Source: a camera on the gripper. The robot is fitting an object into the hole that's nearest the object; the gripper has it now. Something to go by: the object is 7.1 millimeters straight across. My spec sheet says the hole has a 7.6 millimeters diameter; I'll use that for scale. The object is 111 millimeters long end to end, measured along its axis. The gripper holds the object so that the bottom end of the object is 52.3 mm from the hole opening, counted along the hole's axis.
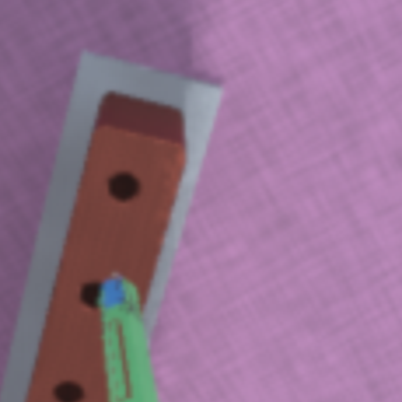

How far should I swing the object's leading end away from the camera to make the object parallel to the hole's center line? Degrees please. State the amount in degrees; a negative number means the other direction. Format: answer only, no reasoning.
-4

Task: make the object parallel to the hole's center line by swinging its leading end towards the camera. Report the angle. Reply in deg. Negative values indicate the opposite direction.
4

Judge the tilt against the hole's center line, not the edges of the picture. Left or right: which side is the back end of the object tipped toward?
Right

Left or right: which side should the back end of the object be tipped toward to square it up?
Left
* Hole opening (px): x=123, y=188
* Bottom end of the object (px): x=114, y=273
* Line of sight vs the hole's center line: 19°
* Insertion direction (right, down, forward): [0.01, -0.34, 0.94]
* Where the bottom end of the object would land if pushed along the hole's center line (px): x=123, y=188
